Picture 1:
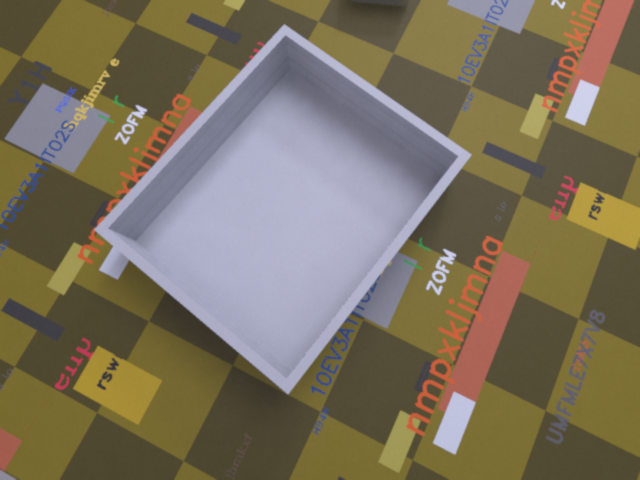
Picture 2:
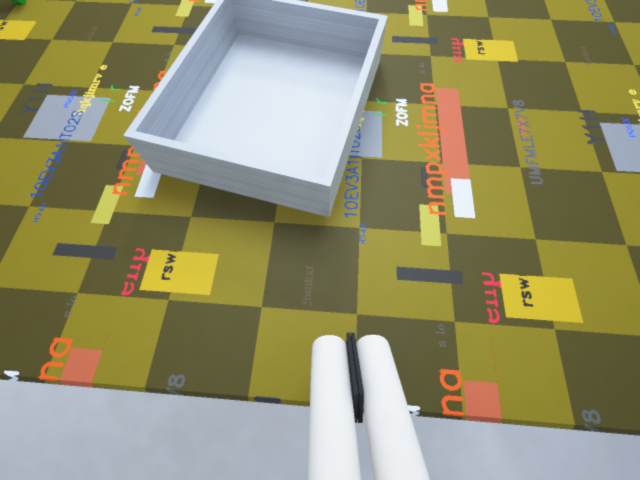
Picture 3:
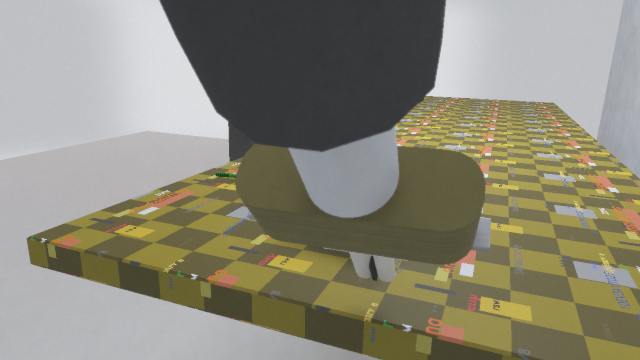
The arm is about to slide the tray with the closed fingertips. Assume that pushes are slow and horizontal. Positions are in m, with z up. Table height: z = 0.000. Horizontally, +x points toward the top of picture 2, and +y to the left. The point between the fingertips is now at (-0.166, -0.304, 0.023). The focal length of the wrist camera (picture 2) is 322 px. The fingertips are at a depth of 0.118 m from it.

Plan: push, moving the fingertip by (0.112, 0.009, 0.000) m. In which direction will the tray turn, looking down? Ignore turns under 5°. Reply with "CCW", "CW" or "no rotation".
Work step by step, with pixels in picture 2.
The push goes from (350, 344) to (323, 115).
In picture 2, it goes mostly up.
The center of mass is at (273, 99). Projected to the push's height, it's at (270, 78).
The push's line passes right of the center of mass.
Pushing up, right of the center of mass, turns it counterclockwise.
Answer: CCW

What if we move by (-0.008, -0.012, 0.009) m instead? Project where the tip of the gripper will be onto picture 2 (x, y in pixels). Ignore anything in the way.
(388, 366)

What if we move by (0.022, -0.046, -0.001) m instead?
(463, 287)
